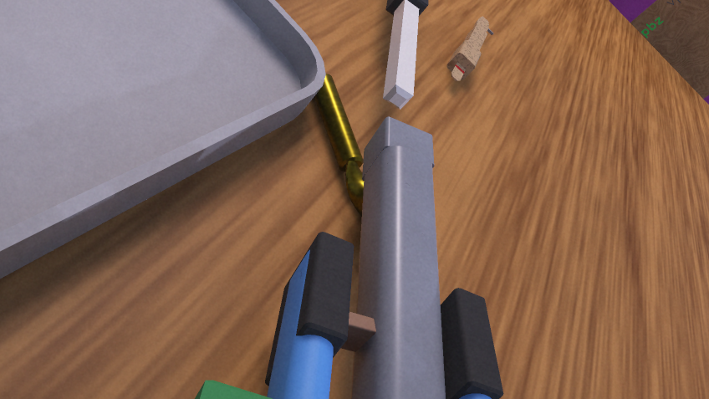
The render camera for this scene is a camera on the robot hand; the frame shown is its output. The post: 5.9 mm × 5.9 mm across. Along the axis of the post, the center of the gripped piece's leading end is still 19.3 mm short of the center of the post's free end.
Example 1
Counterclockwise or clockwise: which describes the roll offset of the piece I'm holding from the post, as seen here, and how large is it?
Counterclockwise, 8°.
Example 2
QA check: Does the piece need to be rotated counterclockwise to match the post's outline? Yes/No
No
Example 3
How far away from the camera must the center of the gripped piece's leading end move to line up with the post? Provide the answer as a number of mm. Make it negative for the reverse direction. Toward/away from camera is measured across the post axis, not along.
+1.5
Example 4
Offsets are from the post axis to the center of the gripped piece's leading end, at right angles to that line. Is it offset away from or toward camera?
Toward
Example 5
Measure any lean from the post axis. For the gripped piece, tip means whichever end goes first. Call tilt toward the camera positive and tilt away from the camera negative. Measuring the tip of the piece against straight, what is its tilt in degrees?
+2°
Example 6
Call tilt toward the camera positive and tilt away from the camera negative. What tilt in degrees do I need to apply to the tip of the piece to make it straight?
-2°
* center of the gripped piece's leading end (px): (397, 142)
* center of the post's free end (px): (397, 100)
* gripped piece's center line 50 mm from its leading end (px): (397, 330)
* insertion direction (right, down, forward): [0.07, -0.71, 0.71]
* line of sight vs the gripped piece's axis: 42°
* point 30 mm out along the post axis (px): (390, 177)
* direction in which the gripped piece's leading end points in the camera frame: [0.02, -0.73, 0.68]
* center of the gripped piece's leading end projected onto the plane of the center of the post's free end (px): (402, 95)
